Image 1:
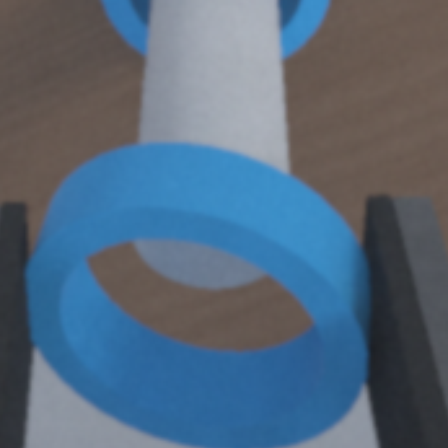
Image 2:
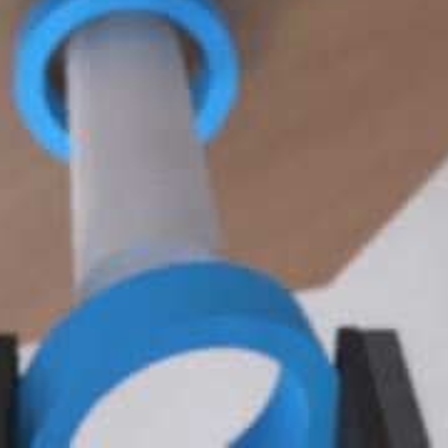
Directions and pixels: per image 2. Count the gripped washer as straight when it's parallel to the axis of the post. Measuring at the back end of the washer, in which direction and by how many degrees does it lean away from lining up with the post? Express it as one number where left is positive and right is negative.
-9°
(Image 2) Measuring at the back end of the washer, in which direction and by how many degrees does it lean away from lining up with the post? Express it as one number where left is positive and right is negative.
-9°
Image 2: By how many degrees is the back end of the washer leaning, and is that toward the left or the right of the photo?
9°, toward the right.
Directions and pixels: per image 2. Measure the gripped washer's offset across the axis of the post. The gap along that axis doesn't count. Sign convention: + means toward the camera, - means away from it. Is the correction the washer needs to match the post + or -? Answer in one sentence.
The correction is +.
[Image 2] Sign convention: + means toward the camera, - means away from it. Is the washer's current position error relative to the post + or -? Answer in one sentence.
The error is -.
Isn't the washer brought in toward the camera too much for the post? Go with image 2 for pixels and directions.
No
